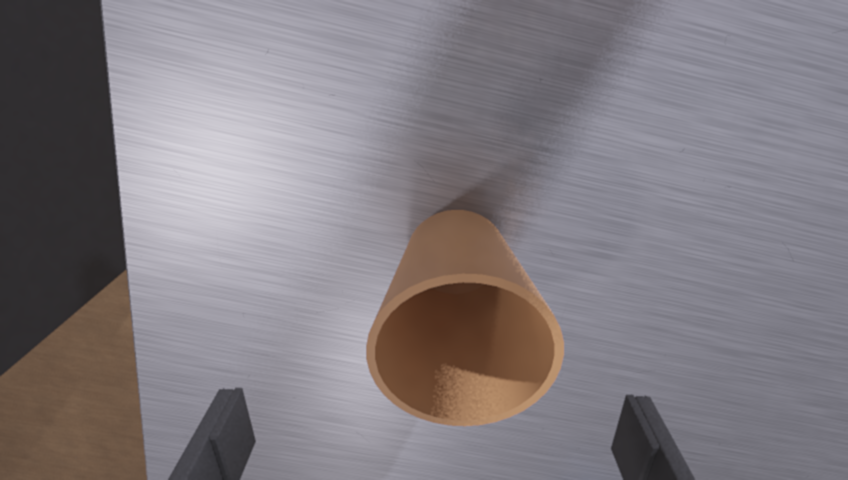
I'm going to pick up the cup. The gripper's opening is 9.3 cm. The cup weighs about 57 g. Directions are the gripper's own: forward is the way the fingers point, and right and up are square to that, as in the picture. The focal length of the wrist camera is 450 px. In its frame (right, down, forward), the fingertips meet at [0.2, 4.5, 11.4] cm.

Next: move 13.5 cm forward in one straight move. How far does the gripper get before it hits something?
About 12.0 cm
